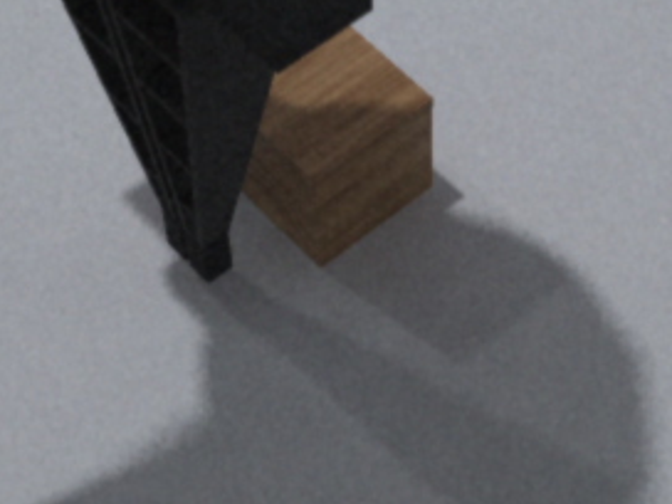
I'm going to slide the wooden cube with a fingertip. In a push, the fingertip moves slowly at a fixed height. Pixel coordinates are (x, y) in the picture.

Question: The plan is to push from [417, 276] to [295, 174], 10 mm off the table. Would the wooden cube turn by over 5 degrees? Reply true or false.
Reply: true
